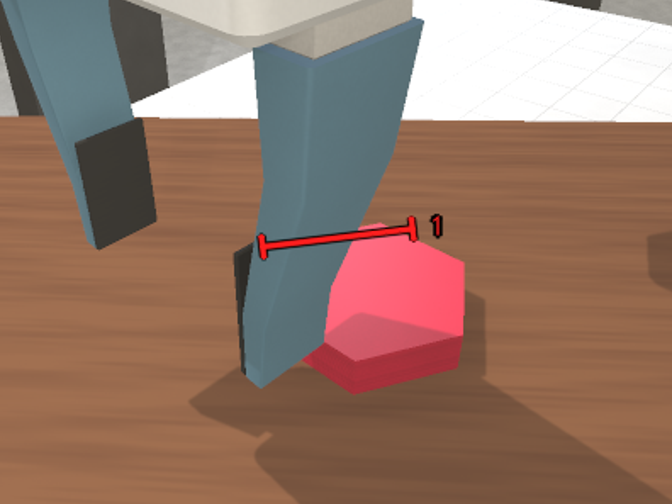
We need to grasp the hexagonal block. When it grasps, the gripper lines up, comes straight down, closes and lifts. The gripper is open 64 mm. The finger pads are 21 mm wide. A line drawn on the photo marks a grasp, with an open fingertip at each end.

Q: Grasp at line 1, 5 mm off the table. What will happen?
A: A finger catches its edge, and pushes it aside.
